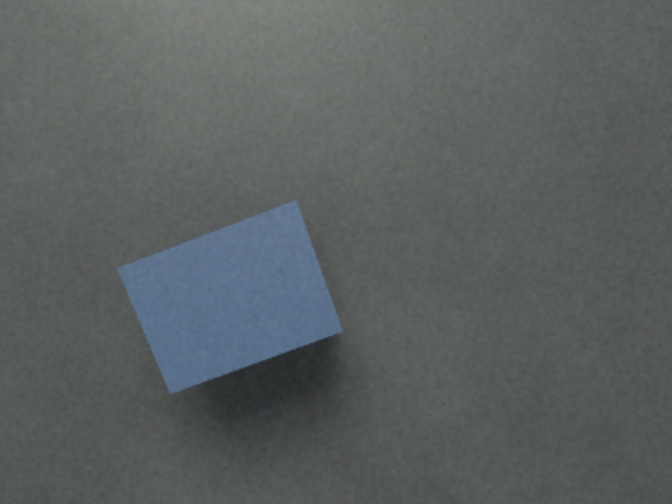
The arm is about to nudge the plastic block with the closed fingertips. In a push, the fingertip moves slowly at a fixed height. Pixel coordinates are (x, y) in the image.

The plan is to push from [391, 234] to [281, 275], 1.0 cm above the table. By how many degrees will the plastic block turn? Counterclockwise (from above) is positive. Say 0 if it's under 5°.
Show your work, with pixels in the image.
In the image, it goes mostly left.
The center of mass is at [238, 293]. Projected to the push's height, it's at [241, 289].
The push's line passes through the center of mass.
Pushing left, through the center of mass, slides it with almost no turn.
Answer: 0
